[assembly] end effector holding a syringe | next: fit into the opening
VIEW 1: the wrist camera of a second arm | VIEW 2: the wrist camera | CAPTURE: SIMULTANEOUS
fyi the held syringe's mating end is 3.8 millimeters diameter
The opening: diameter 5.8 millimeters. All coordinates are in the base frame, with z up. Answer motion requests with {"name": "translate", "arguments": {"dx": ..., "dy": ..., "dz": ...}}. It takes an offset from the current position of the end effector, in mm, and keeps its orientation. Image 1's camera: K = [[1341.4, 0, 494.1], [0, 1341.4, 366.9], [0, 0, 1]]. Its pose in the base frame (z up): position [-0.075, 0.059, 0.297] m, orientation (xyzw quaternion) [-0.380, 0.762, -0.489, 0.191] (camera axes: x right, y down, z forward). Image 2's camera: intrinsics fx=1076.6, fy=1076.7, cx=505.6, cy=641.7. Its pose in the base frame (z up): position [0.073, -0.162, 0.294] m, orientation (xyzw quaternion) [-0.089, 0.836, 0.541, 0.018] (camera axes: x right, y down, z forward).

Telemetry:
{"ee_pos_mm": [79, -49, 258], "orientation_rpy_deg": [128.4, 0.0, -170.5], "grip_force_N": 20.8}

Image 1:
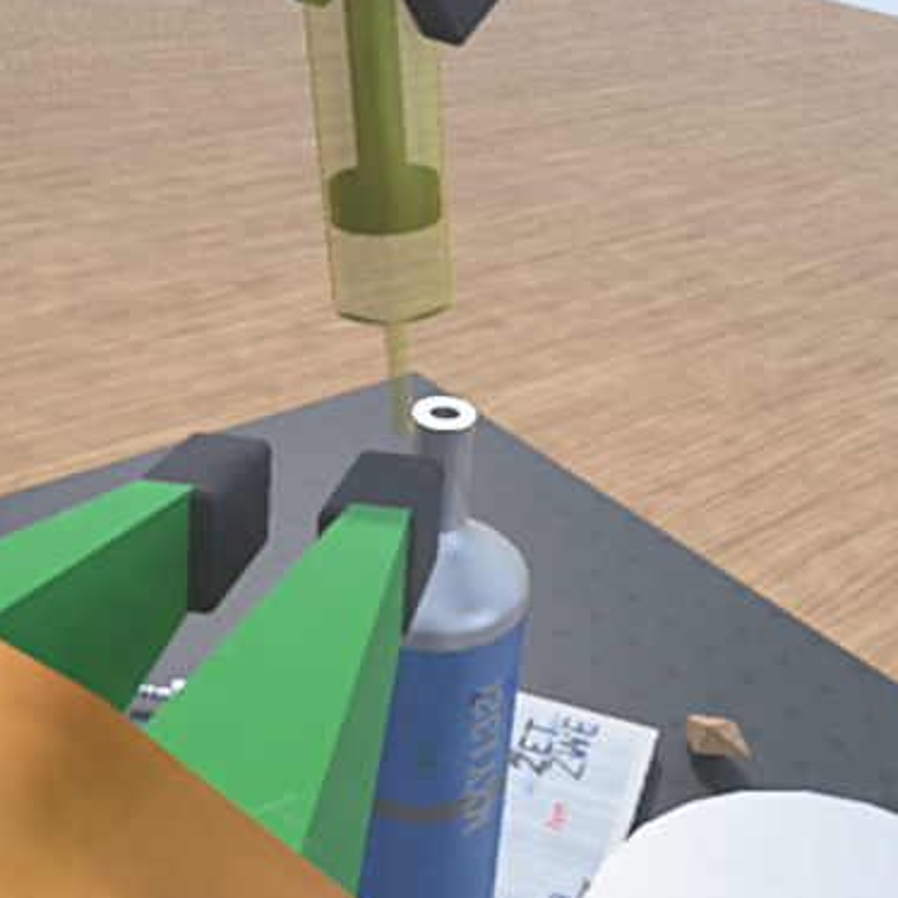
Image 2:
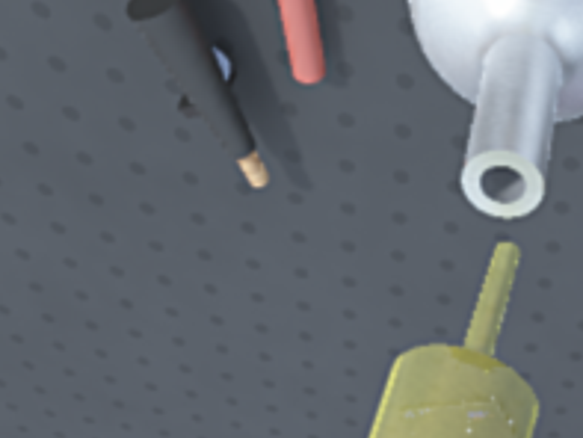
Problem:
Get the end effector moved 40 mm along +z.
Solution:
{"name": "translate", "arguments": {"dx": 0, "dy": 0, "dz": 40}}
